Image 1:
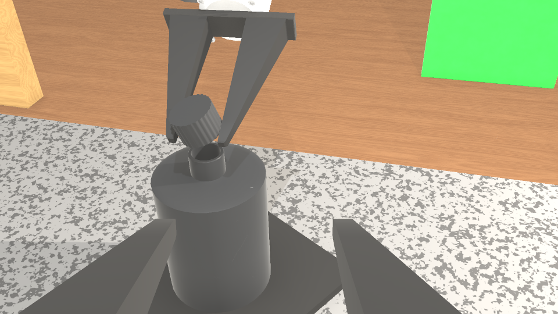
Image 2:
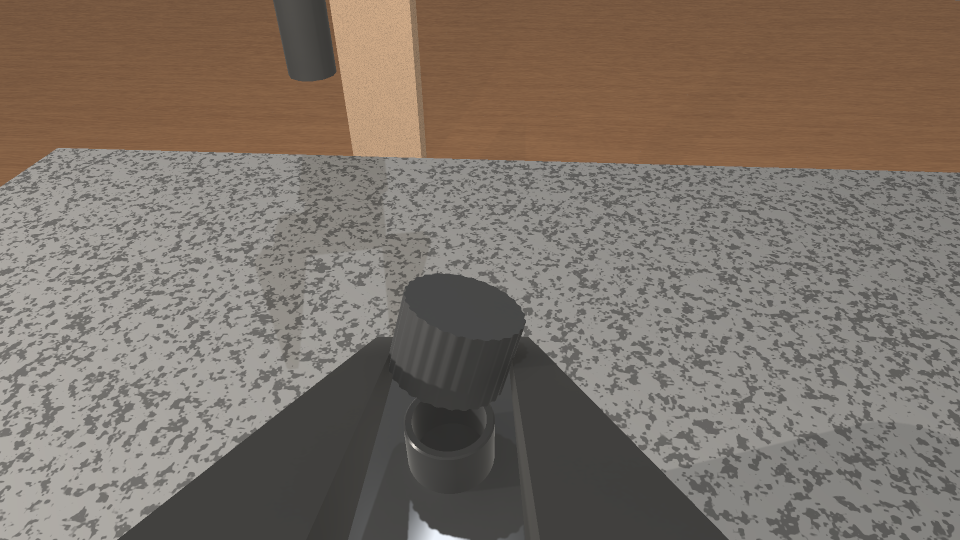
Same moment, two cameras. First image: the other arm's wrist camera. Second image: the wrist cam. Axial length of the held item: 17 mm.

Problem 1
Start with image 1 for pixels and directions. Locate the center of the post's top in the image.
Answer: (205, 151)
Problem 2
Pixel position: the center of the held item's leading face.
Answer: (202, 131)
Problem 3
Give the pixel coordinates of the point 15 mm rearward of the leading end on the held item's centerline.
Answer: (191, 112)
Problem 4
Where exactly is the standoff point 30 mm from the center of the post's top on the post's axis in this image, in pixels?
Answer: (200, 108)
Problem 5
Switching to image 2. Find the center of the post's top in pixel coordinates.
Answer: (449, 419)
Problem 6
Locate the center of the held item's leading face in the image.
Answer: (446, 370)
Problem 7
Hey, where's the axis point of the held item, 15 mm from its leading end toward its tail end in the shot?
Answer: (462, 313)
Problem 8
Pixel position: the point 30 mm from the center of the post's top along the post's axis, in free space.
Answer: (443, 327)
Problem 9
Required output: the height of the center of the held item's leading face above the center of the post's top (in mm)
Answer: 15.5 mm
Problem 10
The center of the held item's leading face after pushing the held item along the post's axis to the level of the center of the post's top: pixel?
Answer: (449, 414)
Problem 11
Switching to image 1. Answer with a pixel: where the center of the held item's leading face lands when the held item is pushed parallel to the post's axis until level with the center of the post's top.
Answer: (205, 153)
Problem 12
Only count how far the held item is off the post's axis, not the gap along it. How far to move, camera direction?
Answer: 1.3 mm away from the camera.
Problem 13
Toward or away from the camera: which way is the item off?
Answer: Toward the camera
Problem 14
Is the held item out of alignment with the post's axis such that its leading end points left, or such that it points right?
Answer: Right
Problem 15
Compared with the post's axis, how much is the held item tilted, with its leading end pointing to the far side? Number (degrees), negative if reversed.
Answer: 6
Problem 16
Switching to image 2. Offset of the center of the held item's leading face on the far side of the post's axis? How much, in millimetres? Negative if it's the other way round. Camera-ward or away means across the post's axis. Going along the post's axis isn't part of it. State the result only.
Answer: 1.4
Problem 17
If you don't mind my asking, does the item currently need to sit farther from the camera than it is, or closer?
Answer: closer
